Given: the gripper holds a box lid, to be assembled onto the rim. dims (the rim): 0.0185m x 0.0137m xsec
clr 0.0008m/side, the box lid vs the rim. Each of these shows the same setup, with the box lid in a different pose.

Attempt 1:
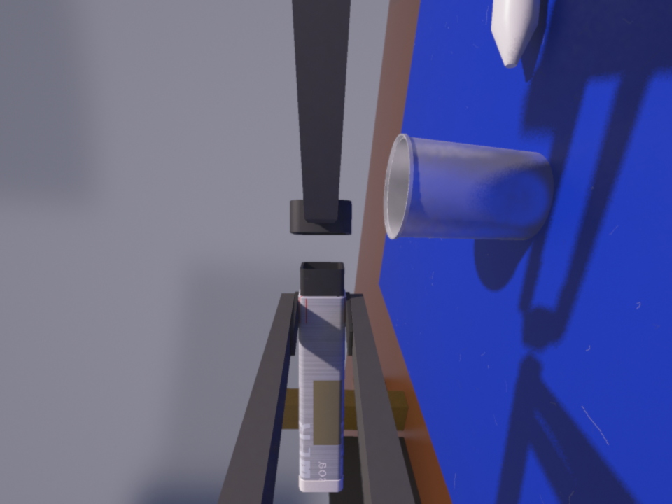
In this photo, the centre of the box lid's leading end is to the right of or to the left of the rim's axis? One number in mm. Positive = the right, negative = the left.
-0.5
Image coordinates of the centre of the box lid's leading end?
(321, 233)

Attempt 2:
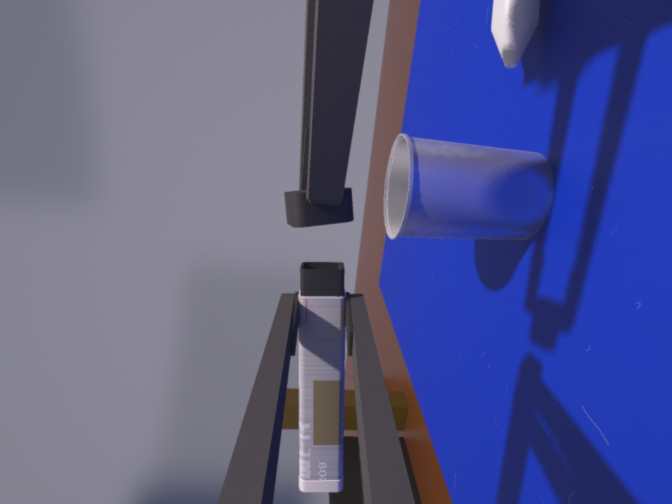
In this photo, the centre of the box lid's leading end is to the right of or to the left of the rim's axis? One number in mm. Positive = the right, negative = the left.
-1.2
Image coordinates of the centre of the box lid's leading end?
(319, 222)
